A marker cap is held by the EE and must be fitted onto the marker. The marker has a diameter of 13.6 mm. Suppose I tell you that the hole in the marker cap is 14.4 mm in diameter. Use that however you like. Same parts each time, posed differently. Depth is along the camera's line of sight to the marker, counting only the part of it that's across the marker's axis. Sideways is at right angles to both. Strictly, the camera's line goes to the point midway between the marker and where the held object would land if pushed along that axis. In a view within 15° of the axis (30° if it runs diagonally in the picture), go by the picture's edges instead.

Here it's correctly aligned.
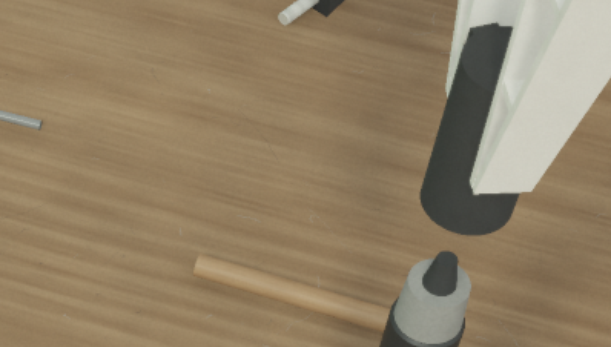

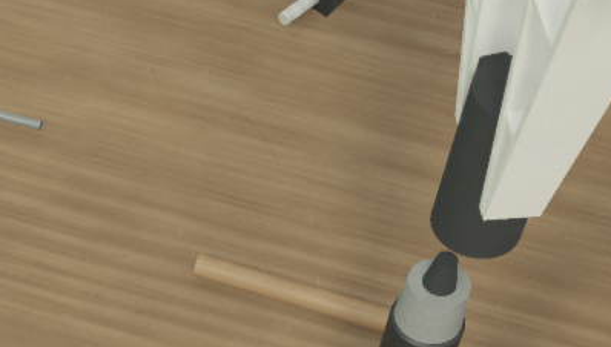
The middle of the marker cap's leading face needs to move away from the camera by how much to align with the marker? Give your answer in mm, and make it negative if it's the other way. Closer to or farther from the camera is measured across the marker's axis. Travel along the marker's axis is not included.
-1.6
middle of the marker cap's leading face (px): [475, 225]
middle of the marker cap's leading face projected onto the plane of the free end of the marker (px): [464, 257]

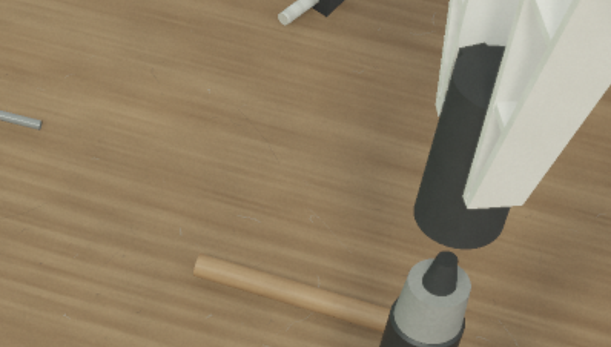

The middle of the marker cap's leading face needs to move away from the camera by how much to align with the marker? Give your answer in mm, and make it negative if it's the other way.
-4.0
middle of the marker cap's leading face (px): [458, 216]
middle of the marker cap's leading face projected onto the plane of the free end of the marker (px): [449, 243]

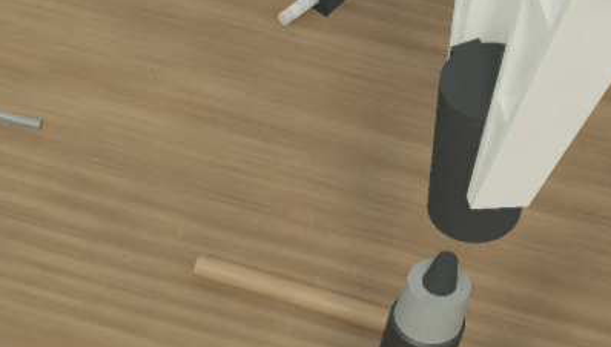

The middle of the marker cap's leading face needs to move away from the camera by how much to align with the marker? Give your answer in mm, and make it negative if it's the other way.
-1.1
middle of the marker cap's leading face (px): [474, 206]
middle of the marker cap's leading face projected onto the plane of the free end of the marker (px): [457, 257]

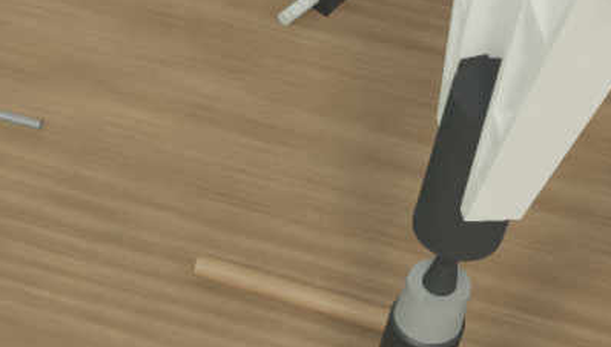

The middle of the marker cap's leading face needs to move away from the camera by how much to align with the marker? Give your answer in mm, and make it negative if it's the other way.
-0.2
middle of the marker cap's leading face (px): [457, 227]
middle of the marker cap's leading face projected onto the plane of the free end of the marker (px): [447, 258]

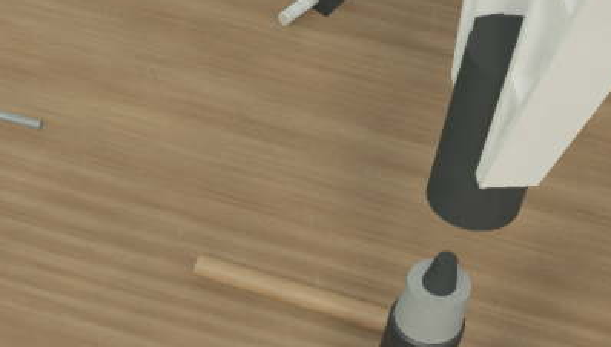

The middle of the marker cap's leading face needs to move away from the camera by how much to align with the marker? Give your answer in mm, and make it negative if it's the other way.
2.1
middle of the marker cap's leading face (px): [473, 198]
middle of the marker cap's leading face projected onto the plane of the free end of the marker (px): [449, 268]

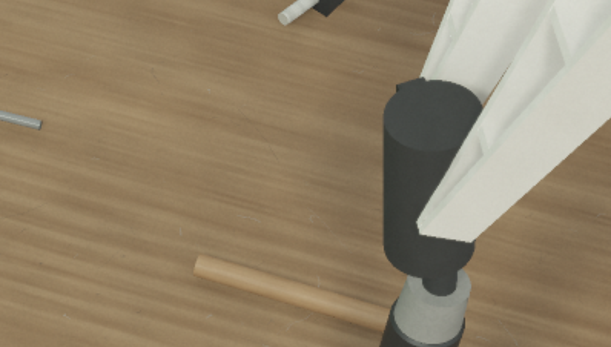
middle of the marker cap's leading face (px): [428, 244]
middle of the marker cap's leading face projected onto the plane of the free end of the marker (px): [424, 258]

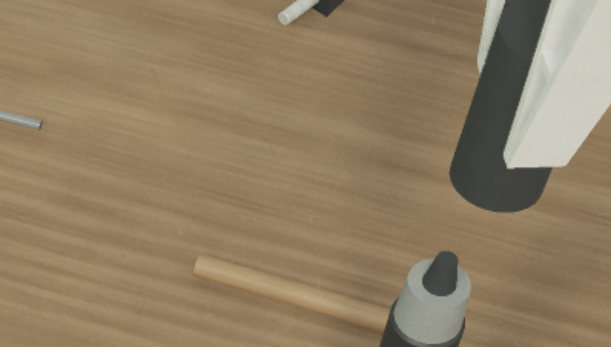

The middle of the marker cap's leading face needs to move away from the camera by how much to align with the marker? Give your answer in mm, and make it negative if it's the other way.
-2.2
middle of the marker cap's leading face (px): [496, 179]
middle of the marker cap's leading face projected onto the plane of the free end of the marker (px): [469, 256]
